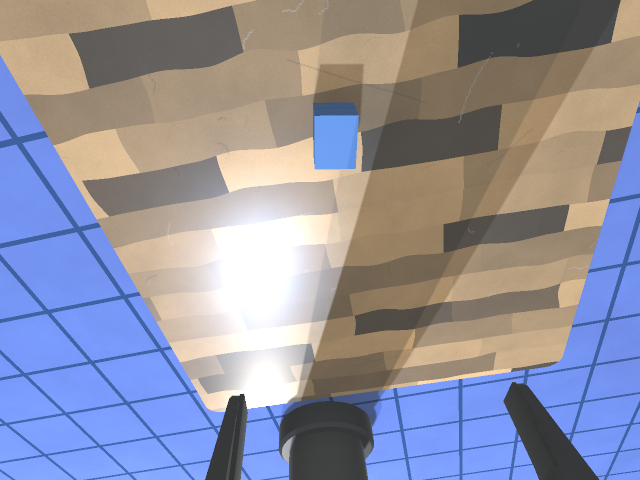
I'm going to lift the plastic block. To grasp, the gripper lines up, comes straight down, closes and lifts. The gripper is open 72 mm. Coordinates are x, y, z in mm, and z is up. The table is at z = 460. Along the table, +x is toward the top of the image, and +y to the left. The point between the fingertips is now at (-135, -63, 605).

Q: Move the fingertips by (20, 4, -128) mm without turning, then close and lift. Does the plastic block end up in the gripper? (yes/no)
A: yes
